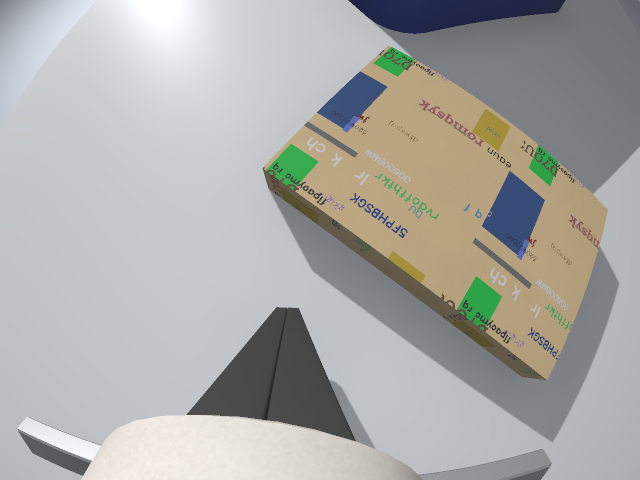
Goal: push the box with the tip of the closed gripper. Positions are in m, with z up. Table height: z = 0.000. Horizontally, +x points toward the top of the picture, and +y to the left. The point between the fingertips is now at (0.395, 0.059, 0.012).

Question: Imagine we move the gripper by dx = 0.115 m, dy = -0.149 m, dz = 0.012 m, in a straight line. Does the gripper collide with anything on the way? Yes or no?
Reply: Yes

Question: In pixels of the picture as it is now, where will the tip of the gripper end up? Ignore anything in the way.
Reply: (553, 103)

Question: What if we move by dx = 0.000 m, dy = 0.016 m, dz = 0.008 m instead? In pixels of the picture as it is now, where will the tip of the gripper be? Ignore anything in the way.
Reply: (242, 322)

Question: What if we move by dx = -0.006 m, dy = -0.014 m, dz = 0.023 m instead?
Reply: (326, 340)

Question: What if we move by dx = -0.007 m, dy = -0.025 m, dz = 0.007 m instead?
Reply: (354, 343)

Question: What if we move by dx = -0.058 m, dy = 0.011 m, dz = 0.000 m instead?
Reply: (262, 464)
